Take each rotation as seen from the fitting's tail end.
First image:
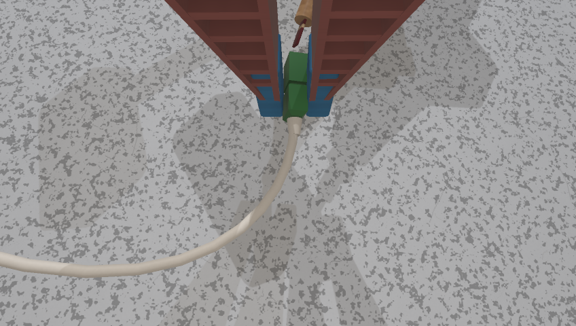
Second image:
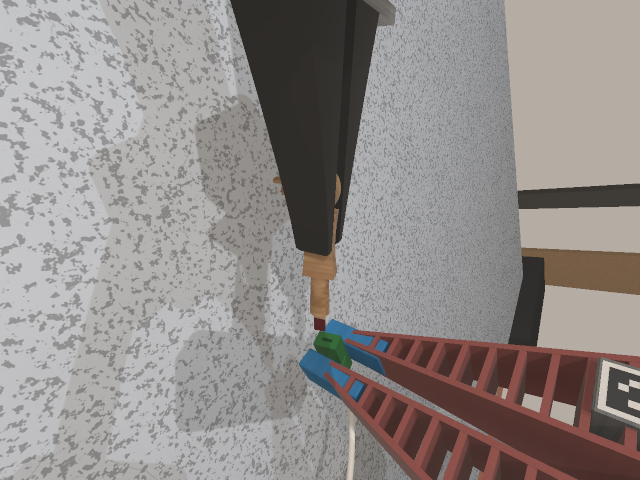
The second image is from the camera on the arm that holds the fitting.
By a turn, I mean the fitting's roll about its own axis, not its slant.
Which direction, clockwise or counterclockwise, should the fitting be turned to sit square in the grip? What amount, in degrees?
clockwise, 9°
